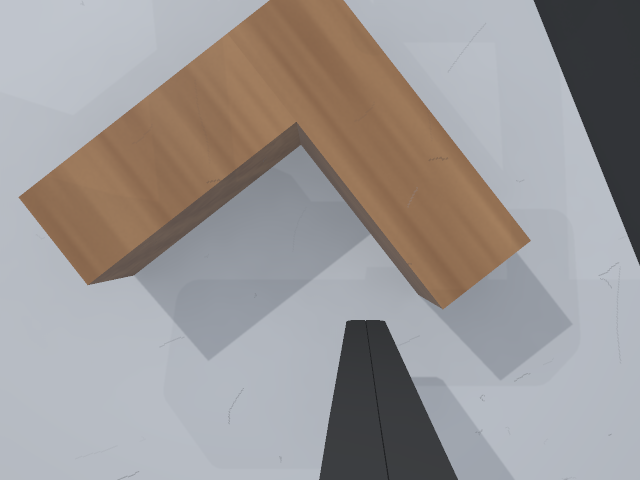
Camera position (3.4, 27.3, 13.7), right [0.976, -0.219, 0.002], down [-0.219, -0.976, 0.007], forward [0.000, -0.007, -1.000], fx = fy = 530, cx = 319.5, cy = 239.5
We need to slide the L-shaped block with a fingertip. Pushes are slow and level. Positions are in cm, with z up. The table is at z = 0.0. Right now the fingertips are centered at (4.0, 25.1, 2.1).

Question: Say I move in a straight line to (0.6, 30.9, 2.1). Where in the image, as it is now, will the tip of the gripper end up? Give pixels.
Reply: (156, 103)

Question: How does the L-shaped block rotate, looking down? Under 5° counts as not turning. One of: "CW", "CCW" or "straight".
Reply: CW
